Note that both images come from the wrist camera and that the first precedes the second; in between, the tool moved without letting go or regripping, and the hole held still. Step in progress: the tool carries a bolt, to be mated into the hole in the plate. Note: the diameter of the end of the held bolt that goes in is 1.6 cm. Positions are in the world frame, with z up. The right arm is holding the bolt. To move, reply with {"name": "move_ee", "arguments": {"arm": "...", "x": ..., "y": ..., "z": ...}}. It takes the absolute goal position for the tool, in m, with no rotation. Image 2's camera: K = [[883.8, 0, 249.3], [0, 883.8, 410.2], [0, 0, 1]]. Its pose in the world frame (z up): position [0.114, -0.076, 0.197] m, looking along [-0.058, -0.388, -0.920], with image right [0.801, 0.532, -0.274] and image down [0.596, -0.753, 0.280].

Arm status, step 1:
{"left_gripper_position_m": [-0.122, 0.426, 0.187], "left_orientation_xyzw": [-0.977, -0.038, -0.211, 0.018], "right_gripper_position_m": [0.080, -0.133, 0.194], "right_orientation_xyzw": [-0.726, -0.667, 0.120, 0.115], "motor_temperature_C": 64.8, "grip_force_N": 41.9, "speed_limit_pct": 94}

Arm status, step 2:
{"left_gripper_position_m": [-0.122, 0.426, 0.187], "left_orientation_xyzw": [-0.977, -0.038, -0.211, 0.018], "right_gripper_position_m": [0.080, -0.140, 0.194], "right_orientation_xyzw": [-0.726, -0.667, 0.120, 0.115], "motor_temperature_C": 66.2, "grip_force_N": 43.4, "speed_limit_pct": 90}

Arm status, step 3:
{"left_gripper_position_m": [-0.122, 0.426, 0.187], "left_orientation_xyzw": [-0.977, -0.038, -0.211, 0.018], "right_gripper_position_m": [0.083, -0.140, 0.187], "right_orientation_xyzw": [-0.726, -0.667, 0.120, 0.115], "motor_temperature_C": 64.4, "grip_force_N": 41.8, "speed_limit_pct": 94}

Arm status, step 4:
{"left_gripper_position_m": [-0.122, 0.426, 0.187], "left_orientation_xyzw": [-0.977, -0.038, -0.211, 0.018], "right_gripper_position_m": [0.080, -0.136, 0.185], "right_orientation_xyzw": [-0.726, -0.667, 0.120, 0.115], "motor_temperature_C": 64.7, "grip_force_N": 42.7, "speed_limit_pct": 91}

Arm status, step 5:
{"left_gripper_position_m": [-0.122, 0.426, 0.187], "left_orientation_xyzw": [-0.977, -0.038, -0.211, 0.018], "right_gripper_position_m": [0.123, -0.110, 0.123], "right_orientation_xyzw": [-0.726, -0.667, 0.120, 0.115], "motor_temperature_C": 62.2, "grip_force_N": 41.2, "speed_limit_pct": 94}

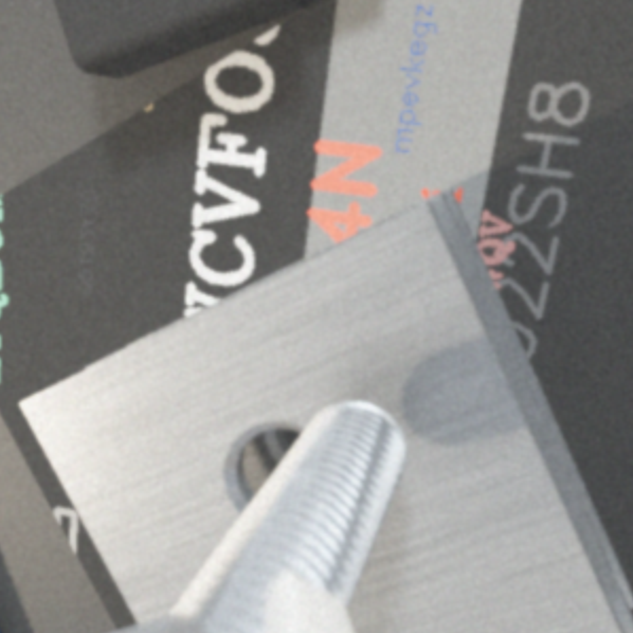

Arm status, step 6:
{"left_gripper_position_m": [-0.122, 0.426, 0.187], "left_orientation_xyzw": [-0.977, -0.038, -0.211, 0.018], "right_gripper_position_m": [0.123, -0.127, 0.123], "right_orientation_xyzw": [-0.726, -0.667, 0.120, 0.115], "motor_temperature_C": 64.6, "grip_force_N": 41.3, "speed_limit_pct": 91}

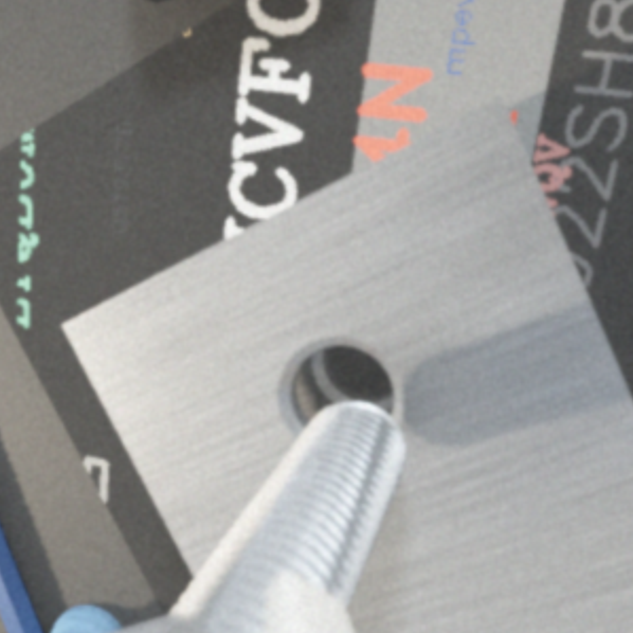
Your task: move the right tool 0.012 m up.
{"name": "move_ee", "arguments": {"arm": "right", "x": 0.123, "y": -0.127, "z": 0.135}}

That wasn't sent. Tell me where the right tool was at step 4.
[0.080, -0.136, 0.185]
